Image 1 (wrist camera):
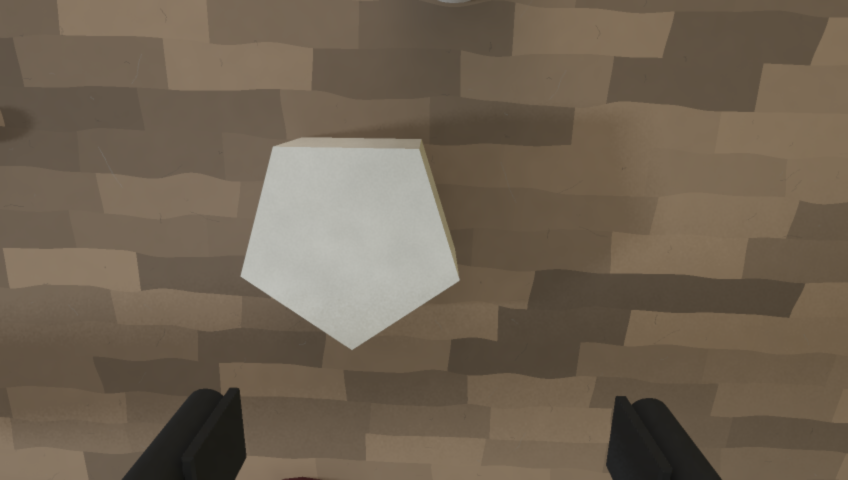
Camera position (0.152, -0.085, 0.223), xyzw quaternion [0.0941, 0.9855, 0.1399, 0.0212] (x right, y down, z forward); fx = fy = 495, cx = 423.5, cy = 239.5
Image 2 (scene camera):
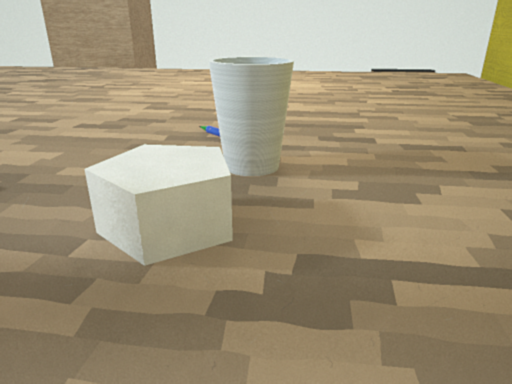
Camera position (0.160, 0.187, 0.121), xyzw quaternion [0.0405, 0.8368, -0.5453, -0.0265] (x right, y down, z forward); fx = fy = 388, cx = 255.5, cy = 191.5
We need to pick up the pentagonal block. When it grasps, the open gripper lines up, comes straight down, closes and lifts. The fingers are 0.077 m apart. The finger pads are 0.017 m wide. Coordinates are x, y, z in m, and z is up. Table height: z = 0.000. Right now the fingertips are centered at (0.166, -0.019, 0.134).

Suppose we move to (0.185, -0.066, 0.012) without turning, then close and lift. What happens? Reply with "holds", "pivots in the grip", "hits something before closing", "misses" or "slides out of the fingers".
holds

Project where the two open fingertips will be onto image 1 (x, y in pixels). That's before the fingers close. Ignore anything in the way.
(273, 154) and (454, 157)

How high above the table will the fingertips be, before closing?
0.012 m

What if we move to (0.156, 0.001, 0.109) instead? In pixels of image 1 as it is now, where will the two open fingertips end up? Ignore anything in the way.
(335, 422) and (622, 428)

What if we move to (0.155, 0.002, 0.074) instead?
(357, 359) and (586, 364)

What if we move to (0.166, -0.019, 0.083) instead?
(303, 318) and (552, 323)

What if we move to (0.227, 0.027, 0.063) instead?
(191, 432) and (393, 436)

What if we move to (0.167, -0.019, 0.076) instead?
(306, 309) and (544, 314)

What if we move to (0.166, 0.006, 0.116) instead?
(297, 463) and (595, 469)
